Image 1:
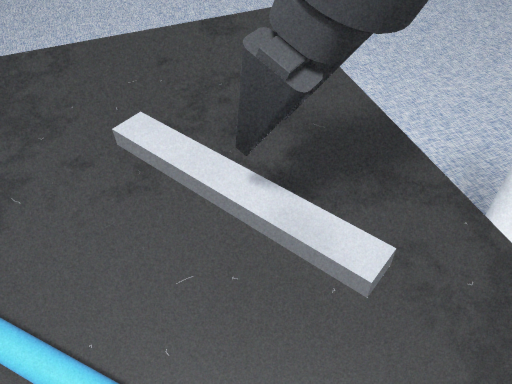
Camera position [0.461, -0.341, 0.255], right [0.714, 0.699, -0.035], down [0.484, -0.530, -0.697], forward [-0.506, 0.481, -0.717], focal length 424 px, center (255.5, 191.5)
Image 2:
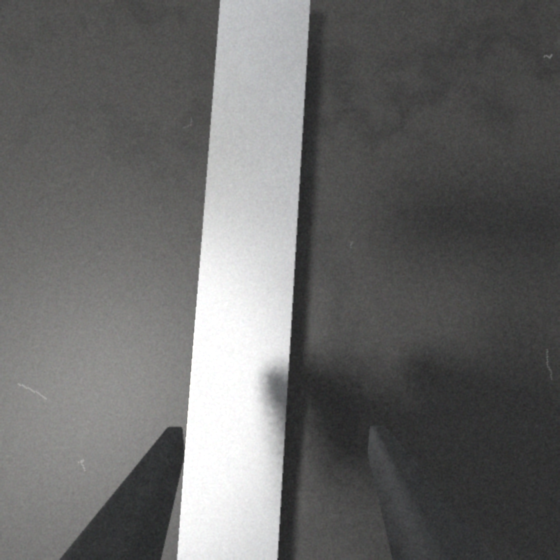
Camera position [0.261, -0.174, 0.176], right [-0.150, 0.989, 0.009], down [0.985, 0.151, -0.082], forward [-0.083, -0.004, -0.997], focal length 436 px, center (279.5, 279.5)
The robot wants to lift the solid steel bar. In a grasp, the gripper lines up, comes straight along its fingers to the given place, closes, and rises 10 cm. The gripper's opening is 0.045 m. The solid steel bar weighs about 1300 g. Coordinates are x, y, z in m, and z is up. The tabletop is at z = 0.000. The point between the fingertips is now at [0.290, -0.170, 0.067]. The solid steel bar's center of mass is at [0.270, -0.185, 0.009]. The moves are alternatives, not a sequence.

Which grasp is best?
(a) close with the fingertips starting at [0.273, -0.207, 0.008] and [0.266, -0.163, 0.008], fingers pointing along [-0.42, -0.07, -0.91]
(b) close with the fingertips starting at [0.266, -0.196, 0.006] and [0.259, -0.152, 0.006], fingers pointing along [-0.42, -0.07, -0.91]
(a)
